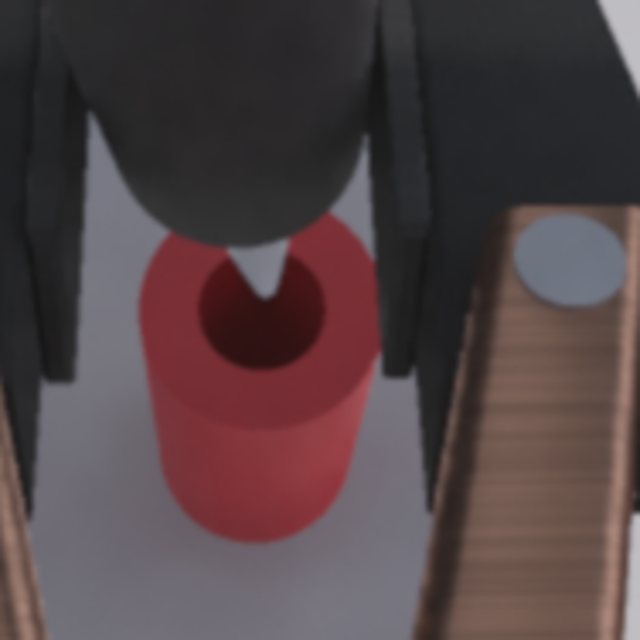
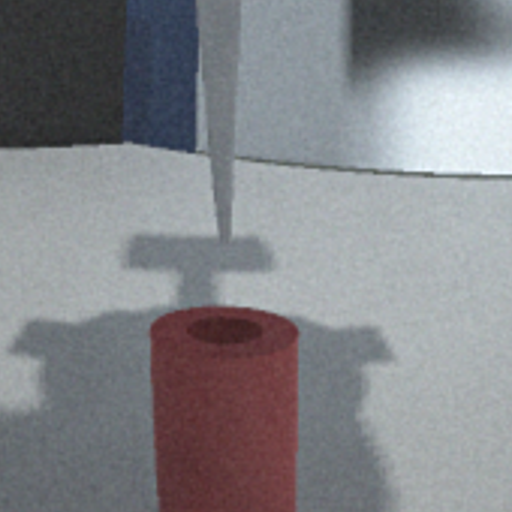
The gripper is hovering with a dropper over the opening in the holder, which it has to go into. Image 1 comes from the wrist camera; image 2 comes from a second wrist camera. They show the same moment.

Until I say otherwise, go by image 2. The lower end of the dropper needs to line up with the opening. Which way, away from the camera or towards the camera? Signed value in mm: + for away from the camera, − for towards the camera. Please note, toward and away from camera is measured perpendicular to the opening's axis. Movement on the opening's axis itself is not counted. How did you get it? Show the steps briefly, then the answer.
Image 2: bottom at [225, 241], opening at [224, 330]
Image 1: bottom at [265, 285], opening at [262, 308]
Let g be the gap along the axis, d the offset away from image 2's camera, and s the offset to the right in image 2
s ≈ 0.1 mm
In image 2 it looks 13.3 mm out along the axis: 0.92 g + 0.39 d = 13.3
In image 1 it looks 1.9 mm out along the axis: 0.28 g + 0.96 d + 0.02 s = 1.9
Solving: g = 15.5 mm, d = -2.6 mm
Answer: +2.6
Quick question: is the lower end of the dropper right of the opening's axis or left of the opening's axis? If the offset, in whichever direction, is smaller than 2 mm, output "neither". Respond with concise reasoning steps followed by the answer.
Bottom at [225, 241], opening at [224, 330]
Gap along the axis ≈ 15.5 mm
Pushed straight in, it lands at [225, 336]
Its miss has a component of 0.8 px right
Scale that way ≈ 6.78 px/mm
Offset = 0.8 / 6.78 = 0.1 mm
Answer: neither
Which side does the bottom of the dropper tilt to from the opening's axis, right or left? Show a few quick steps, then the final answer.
Bottom at [225, 241]
30 mm back along its center line: [219, 41]
If it were straight, that would be at [227, 40]
The difference has a component of 8.4 px left
At about 7.08 px/mm, that's 8.4 / 7.08 = 1.2 mm
Its rear end leans asin(1.2 / 30) = 2° that way, so its bottom points right
Answer: right
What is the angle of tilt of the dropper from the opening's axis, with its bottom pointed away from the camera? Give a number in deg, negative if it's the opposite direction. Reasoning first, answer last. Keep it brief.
If it were straight, the dropper would be seen about 75° from end-on
It's seen about 67° from end-on
Its rear end leans 75 - 67 = 8° towards the camera, so its bottom points away from the camera
Answer: +8
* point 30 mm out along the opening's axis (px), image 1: [267, 197]
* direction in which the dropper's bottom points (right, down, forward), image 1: [0.00, 0.29, 0.96]
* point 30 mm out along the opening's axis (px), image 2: [225, 143]
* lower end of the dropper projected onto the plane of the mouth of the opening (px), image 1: [262, 336]
